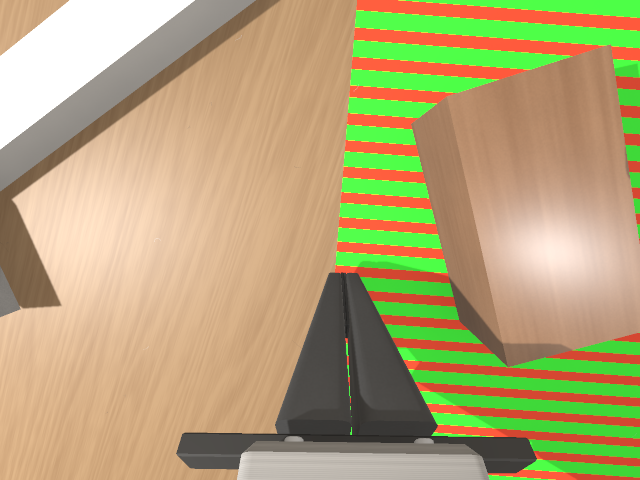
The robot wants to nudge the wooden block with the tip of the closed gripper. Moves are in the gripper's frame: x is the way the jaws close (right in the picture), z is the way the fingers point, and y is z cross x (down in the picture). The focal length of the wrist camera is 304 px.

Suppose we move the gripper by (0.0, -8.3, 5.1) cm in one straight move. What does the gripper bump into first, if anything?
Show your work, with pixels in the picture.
Path of the gripper's tip: (342, 279) to (346, 61)
Height above the table: 1.4 cm to 1.4 cm
Nothing is in the way.
Answer: Nothing

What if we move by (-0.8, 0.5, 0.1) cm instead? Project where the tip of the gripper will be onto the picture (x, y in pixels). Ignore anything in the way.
(326, 284)
